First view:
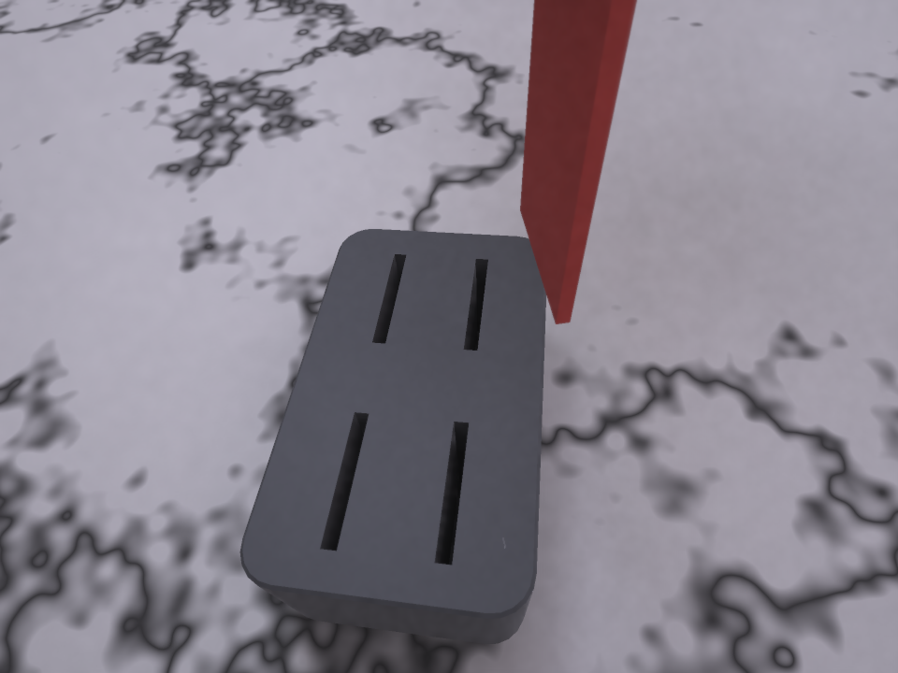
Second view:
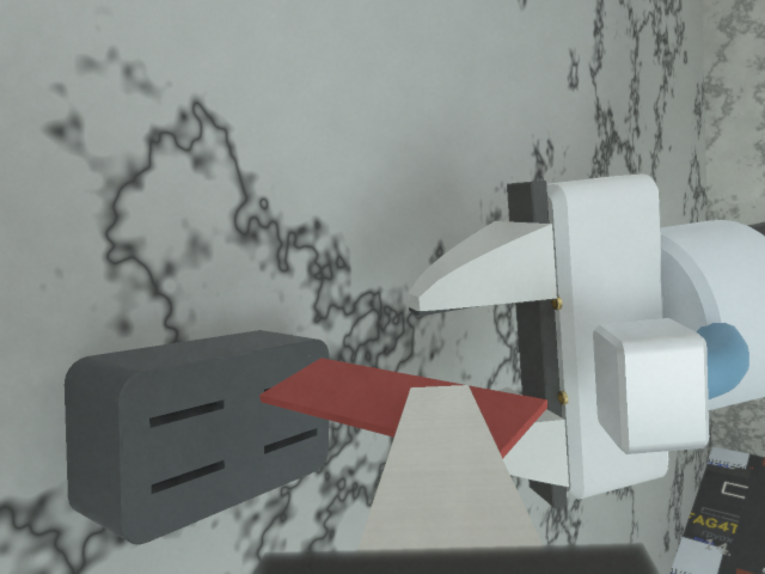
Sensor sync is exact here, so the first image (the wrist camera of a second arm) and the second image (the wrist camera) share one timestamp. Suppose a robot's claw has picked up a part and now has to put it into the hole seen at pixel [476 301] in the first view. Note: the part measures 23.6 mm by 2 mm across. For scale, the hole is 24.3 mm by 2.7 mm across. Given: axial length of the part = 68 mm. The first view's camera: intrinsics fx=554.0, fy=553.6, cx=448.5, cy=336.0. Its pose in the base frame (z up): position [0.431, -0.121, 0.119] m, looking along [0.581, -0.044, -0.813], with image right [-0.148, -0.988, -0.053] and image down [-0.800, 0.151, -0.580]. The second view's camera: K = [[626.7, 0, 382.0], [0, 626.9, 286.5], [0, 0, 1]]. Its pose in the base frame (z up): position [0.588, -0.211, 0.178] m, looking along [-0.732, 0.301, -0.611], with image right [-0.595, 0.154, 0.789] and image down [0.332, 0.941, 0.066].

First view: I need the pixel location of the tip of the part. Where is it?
x=542, y=262
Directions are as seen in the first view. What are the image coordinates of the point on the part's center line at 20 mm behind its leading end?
x=556, y=149
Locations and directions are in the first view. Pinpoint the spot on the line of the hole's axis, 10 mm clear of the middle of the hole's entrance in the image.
x=476, y=269
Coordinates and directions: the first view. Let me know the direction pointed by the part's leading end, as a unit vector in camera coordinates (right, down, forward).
[0.05, 0.58, 0.81]
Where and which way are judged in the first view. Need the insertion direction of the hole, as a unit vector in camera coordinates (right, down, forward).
[0.05, 0.58, 0.81]
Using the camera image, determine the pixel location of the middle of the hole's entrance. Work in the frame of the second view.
x=188, y=413
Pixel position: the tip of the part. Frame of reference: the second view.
x=292, y=378
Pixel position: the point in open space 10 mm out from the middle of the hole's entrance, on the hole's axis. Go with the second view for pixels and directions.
x=210, y=420
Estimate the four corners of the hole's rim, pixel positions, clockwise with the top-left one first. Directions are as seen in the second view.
x=149, y=418, x=223, y=399, x=223, y=408, x=149, y=428
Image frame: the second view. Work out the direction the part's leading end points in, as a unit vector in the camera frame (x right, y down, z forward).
[-0.79, -0.07, 0.61]
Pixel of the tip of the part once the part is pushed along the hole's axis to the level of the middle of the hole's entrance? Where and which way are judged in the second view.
x=227, y=364
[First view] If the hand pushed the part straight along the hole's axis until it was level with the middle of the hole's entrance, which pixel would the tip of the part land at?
x=530, y=361
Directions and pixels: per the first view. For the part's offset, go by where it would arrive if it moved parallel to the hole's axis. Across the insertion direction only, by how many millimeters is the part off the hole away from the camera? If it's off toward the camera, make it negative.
-14.0 mm
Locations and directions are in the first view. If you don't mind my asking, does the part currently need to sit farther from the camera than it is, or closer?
farther
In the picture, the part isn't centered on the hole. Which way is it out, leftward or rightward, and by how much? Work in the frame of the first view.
Rightward, 11.2 mm
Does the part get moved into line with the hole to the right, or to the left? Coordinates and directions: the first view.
left
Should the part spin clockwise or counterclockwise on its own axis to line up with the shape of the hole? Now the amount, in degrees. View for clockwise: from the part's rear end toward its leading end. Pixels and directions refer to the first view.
15° clockwise
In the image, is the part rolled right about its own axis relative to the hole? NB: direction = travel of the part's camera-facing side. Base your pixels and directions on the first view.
Yes
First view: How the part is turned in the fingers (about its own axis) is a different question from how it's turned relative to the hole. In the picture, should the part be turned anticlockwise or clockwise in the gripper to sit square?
clockwise
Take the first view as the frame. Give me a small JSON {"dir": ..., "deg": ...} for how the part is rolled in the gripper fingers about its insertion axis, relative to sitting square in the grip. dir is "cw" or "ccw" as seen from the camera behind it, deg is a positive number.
{"dir": "ccw", "deg": 7}
